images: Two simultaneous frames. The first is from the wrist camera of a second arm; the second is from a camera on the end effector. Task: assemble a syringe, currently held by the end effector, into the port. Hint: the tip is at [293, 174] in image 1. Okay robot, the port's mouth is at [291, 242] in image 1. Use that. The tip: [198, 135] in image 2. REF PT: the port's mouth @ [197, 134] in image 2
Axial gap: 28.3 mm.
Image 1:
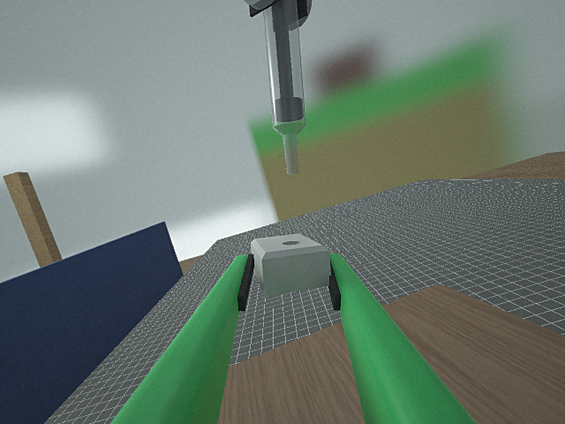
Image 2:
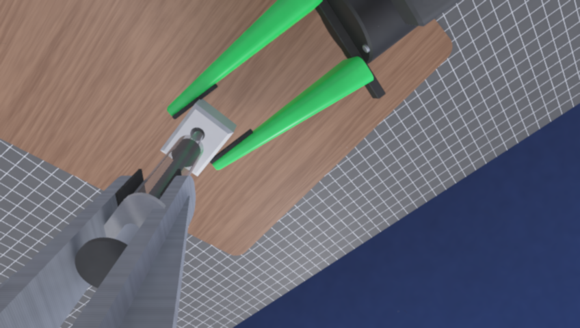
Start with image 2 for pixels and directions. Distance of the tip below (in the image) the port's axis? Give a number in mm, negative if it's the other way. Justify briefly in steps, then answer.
Tip at [198, 135], port at [197, 134]
Gap along the axis ≈ 28.3 mm
Pushed straight in, it lands at [210, 119]
Its miss has a component of 15.3 px up in the image
Scale that way ≈ 1.7 px/mm
Offset = 15.3 / 1.7 = 9.0 mm
Final answer: -9.0

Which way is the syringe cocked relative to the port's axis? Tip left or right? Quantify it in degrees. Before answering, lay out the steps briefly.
Tip at [198, 135]
50 mm back along its center line: [167, 179]
If it were straight, that would be at [165, 180]
The difference has a component of 2.0 px right
At about 2.78 px/mm, that's 2.0 / 2.78 = 0.7 mm
Its tail end leans asin(0.7 / 50) = 1° that way, so its tip points left
Final answer: 1 degree left

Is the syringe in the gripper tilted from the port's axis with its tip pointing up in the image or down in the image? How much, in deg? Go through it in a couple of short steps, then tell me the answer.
Tip at [198, 135]
50 mm back along its center line: [167, 179]
If it were straight, that would be at [165, 180]
The difference has a component of 0.9 px up in the image
At about 2.53 px/mm, that's 0.9 / 2.53 = 0.4 mm
Its tail end leans asin(0.4 / 50) = 0° that way
Final answer: 0 degrees
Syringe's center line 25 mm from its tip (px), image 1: [287, 105]
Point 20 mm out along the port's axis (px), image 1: [288, 195]
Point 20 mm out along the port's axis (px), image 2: [188, 146]
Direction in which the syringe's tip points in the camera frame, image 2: [-0.01, -0.39, 0.92]
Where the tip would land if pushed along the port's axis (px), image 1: [298, 248]
